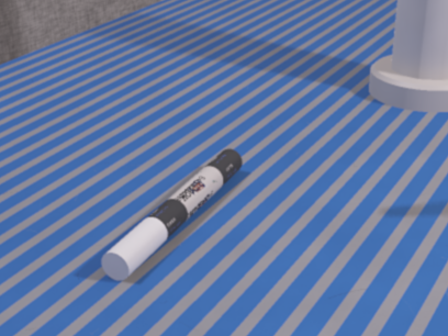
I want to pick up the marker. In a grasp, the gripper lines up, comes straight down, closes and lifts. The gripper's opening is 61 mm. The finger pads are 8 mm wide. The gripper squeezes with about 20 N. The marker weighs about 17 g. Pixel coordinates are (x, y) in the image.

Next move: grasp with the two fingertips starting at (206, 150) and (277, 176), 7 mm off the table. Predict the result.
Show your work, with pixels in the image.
Way in: clear.
The fingers overlap it by 9 mm from their tips.
They meet a corner or a slope.
That's too steep for friction to hold.
Answer: It slips out as the fingers close.
